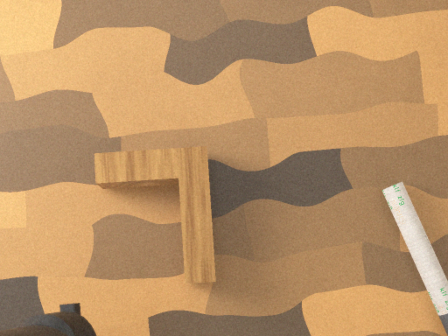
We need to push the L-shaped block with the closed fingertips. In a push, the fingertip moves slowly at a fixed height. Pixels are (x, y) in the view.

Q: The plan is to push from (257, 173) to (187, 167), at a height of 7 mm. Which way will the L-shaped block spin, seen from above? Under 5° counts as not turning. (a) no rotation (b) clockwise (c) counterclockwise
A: c
